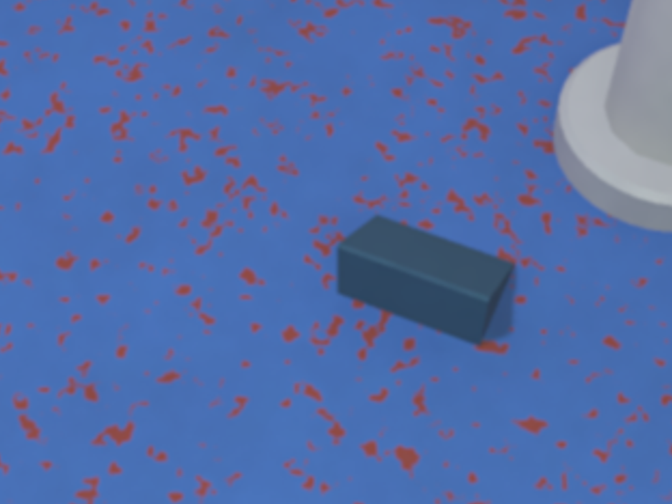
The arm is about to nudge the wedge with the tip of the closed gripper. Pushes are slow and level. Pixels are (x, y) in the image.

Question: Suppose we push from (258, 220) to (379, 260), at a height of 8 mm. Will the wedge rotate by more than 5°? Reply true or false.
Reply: false

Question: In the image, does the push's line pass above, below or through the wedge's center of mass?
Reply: Through it

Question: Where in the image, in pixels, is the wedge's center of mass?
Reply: (422, 275)

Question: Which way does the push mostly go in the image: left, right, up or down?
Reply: right
